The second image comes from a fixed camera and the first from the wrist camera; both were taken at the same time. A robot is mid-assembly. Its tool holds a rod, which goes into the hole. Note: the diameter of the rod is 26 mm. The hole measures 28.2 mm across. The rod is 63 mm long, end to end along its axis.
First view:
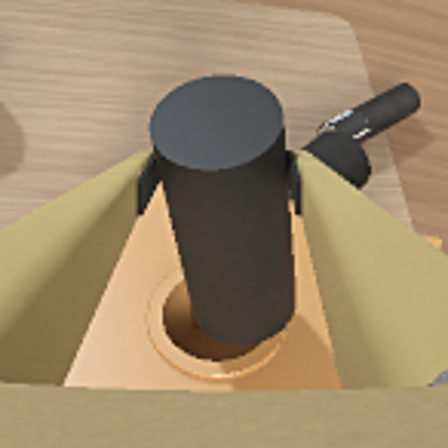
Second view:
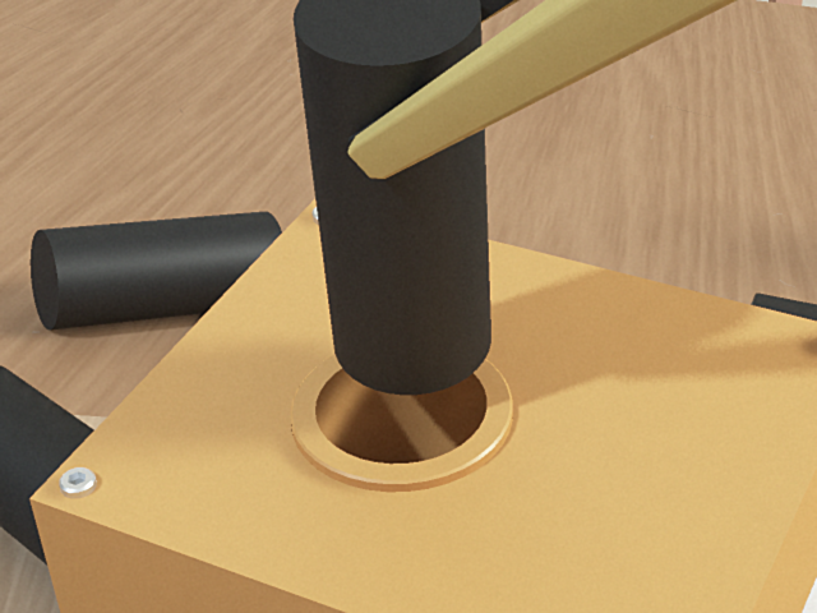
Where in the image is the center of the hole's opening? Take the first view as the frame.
(217, 314)
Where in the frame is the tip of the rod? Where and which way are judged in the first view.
(244, 300)
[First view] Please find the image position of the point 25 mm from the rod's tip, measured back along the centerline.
(234, 239)
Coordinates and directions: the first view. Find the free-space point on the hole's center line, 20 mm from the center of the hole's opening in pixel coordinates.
(215, 268)
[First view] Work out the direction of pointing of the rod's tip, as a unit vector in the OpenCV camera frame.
[0.08, 0.74, 0.66]
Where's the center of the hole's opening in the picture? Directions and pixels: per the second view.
(401, 404)
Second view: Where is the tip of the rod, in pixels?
(412, 338)
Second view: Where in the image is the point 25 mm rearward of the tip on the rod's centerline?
(403, 220)
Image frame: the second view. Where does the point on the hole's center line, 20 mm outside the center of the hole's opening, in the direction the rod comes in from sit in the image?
(394, 308)
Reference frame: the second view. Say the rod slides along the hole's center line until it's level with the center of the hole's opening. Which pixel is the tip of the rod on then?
(415, 377)
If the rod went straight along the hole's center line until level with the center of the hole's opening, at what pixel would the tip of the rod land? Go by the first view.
(244, 318)
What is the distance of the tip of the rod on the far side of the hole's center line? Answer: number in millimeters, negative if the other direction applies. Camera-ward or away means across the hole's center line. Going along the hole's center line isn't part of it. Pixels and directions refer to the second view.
6.5
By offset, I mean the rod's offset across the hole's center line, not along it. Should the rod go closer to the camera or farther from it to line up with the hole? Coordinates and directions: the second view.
Closer
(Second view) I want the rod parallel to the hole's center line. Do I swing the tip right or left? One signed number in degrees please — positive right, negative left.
-1
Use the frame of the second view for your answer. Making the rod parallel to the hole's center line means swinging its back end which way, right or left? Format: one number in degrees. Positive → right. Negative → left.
1
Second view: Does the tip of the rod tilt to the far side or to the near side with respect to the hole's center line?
far side
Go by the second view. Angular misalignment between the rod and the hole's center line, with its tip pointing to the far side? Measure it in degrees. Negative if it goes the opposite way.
5
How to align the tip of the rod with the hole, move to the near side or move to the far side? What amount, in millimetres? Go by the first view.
far side, 1.6 mm
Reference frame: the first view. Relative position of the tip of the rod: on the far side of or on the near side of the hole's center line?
near side
